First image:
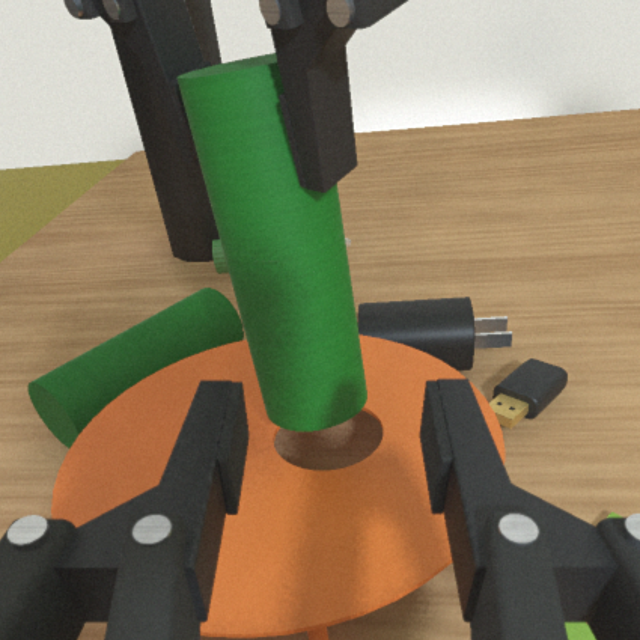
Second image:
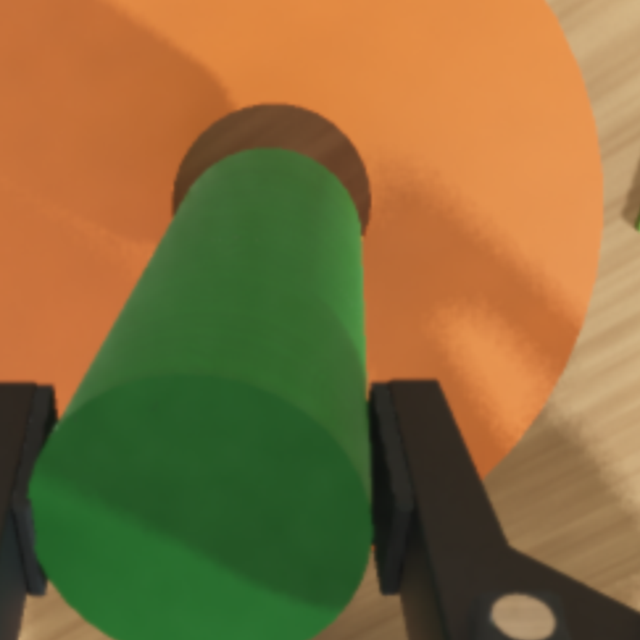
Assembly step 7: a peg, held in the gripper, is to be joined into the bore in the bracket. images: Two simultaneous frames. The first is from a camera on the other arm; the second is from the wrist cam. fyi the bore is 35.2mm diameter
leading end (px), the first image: [316, 401]
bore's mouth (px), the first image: [328, 433]
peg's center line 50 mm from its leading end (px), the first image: [282, 236]
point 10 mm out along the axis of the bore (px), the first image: [324, 408]
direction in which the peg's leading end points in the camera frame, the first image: [0.16, 0.79, 0.59]
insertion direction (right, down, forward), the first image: [0.10, 0.76, 0.64]
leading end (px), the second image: [266, 244]
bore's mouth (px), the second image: [270, 208]
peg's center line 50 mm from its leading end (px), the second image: [237, 365]
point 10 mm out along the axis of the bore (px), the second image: [271, 224]
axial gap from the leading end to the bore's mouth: 13.8 mm
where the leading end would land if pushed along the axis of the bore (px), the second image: [265, 222]
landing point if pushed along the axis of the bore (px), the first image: [321, 436]

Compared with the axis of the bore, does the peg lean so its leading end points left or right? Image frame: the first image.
right

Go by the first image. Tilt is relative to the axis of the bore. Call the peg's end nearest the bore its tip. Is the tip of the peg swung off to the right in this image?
Yes.

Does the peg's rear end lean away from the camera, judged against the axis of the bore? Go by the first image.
yes

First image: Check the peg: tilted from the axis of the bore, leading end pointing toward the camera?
yes

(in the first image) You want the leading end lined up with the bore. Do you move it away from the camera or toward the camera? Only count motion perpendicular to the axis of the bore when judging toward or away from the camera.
away

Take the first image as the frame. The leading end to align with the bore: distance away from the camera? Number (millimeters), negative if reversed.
+1.1

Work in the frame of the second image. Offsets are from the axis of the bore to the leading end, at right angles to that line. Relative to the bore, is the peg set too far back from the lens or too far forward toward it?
Too far back from the lens, 2.3 mm.

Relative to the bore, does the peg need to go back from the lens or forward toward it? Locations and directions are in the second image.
Forward toward the lens, 2.3 mm.
